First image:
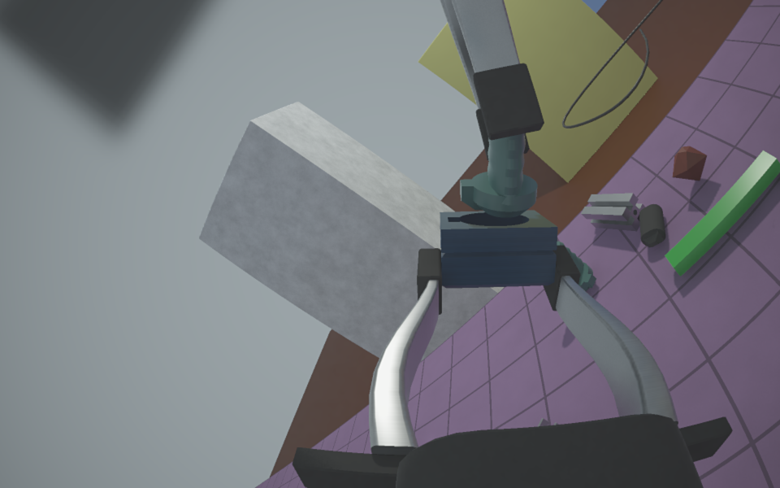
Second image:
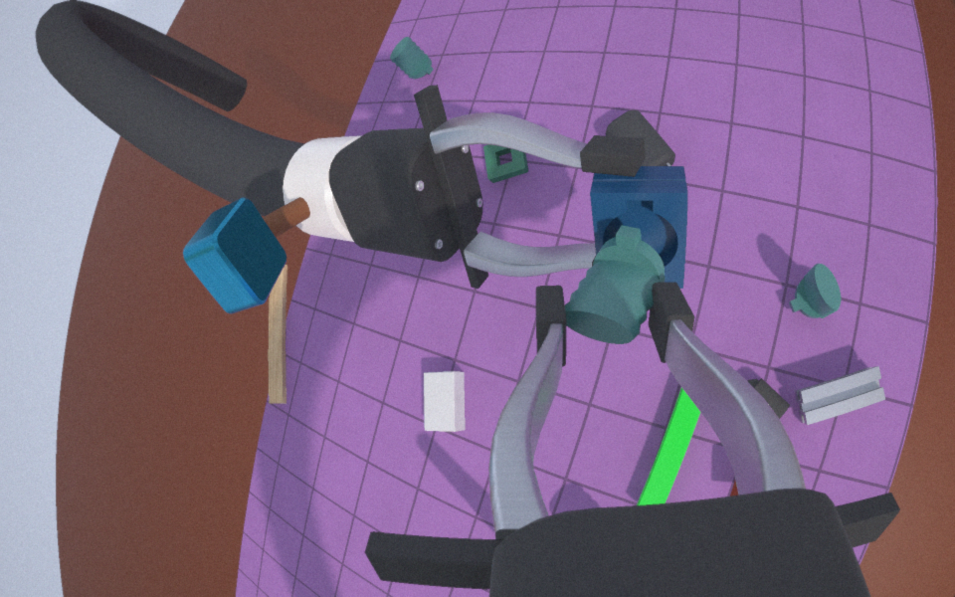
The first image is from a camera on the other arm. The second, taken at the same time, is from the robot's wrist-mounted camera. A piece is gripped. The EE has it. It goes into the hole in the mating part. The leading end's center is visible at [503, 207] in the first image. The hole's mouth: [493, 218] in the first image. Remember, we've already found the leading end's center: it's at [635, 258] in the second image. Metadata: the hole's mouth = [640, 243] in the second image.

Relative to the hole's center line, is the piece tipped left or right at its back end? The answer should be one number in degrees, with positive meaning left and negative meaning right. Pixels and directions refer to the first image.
-3.0
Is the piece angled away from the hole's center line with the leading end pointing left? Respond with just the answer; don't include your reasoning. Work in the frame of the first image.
Yes
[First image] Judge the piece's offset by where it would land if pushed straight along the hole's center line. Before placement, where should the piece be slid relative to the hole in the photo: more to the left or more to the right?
It should be slid more to the left.
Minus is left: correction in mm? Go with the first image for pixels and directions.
-4 mm
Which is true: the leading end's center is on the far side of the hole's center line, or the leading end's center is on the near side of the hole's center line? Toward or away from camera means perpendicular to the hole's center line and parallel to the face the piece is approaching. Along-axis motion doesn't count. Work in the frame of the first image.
Near side
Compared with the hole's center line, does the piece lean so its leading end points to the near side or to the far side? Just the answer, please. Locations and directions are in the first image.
Far side
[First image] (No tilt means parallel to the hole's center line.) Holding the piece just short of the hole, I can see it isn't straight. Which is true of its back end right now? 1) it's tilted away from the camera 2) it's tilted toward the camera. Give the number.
2
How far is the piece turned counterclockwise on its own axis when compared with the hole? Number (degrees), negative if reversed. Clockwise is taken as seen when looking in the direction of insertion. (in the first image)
-0.6
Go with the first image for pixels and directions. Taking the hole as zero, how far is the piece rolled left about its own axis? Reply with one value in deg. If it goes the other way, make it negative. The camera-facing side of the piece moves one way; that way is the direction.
0.6
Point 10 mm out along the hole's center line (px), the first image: [493, 194]
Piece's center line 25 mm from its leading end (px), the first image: [506, 149]
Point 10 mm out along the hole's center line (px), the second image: [639, 258]
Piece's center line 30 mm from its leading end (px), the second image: [606, 308]
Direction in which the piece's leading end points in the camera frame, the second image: [0.55, -0.63, 0.55]
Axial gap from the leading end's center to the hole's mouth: 5 mm
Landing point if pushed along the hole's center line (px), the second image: [636, 250]
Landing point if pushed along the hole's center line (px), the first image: [503, 219]
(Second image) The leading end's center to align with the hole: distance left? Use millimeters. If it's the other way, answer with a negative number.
-2
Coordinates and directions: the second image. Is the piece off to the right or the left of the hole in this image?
The left
